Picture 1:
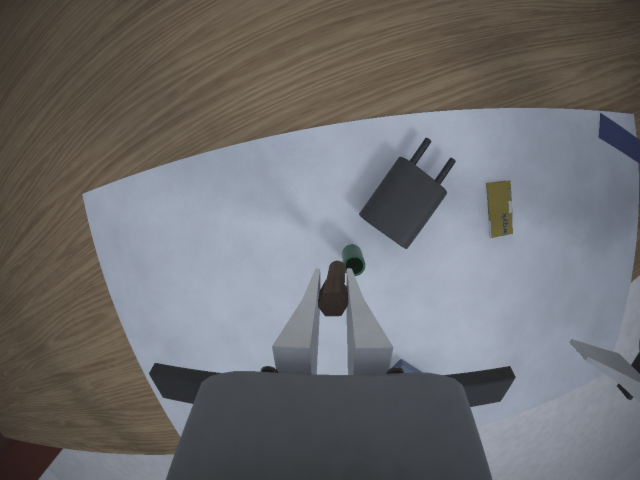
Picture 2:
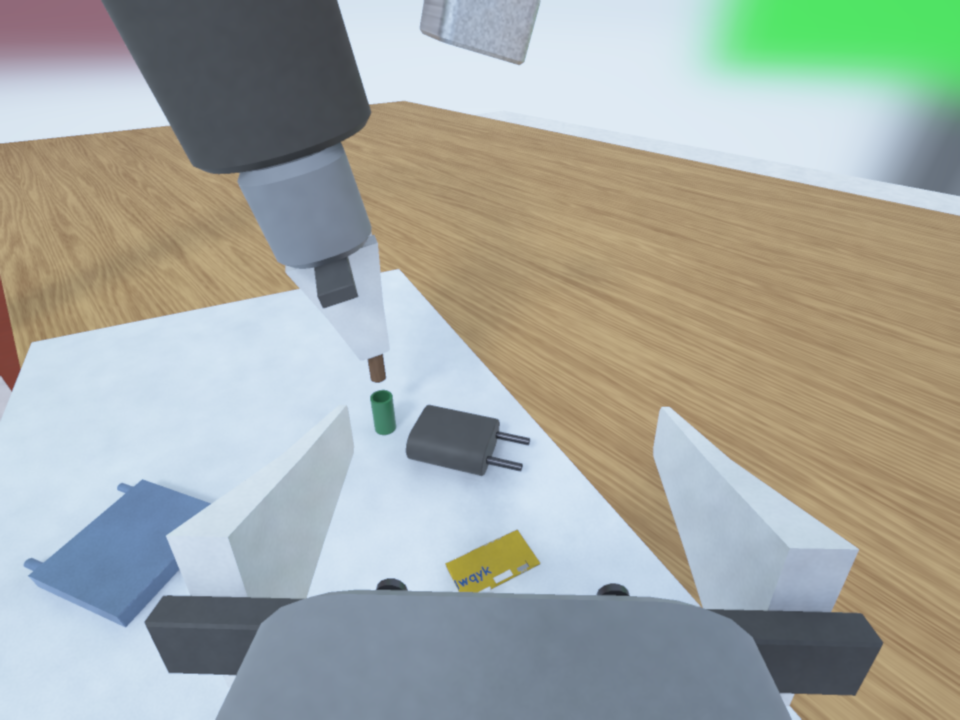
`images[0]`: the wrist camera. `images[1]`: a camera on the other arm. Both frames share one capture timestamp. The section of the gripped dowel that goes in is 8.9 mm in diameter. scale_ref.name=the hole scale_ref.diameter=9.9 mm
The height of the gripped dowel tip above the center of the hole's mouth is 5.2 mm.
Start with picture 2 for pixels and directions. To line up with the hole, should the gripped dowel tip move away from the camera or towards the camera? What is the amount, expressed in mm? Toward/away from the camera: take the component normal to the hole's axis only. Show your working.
Picture 2: tip at (378, 379), hole at (381, 396)
Picture 1: tip at (337, 268), hole at (354, 265)
Let g be the gap along the axis, d the offset away from picture 2's camera, and s the offset to the right in picture 2
s ≈ -0.2 mm
In picture 2 it looks 10.0 mm out along the axis: 0.78 g + 0.63 d = 10.0
In picture 1 it looks -9.2 mm across the axis (right is positive): -0.96 d + 0.27 s = -9.2
Solving: g = 5.1 mm, d = 9.5 mm
Answer: towards, 9.5 mm
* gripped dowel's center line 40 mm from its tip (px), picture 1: (332, 300)
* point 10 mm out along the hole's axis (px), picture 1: (355, 271)
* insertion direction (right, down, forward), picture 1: [0.04, -0.24, 0.97]
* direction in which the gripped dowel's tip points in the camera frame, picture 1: [0.10, -0.24, 0.96]
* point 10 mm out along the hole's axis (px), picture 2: (379, 382)
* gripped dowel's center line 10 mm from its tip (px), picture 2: (376, 364)
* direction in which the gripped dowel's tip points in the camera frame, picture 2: [0.01, 0.84, 0.54]
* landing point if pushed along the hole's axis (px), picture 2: (379, 386)
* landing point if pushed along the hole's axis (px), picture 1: (337, 264)
